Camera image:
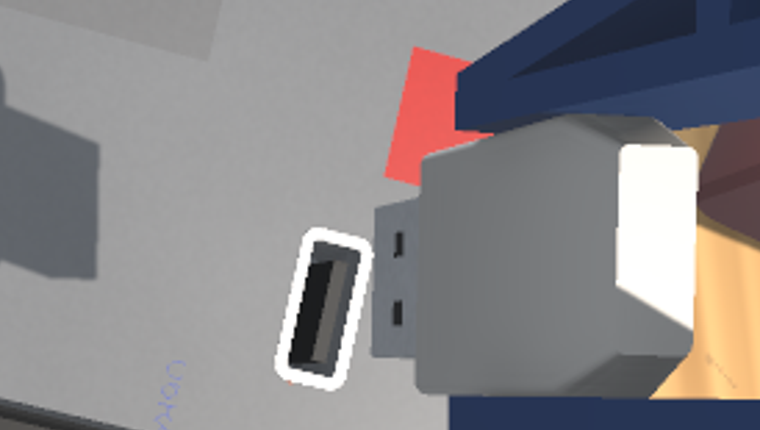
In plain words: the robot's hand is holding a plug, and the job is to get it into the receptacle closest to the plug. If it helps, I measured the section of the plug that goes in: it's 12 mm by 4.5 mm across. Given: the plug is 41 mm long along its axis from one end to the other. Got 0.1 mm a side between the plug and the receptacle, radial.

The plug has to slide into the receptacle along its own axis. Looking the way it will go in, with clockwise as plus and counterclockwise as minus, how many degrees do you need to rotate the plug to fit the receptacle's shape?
+12°
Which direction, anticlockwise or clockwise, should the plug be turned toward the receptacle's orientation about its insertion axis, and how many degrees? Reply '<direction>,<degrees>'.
clockwise,12
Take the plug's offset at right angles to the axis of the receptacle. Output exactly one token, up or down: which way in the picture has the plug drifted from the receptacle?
up
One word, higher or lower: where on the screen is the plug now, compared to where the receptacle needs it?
higher
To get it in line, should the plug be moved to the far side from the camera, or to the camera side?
To the far side from the camera, 3.0 mm.
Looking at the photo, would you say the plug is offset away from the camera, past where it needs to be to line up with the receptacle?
No
